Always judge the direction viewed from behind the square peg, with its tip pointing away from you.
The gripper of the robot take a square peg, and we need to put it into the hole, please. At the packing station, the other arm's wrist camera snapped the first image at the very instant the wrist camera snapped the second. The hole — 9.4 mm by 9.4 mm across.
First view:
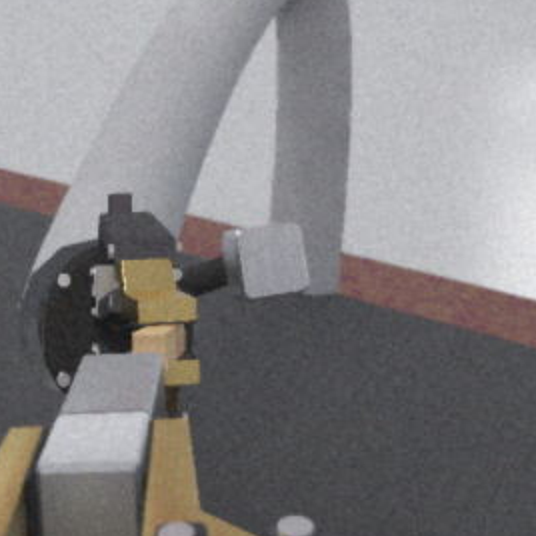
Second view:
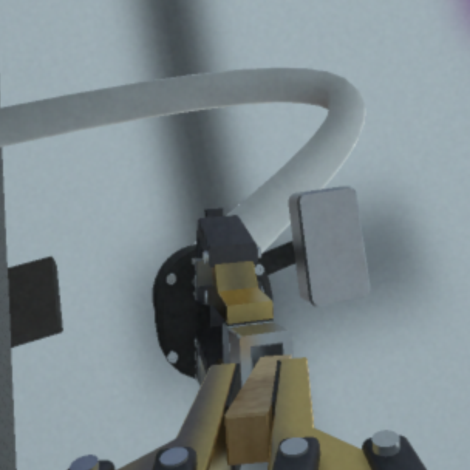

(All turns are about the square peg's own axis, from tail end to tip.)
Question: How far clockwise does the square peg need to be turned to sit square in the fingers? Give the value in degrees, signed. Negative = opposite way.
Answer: 0
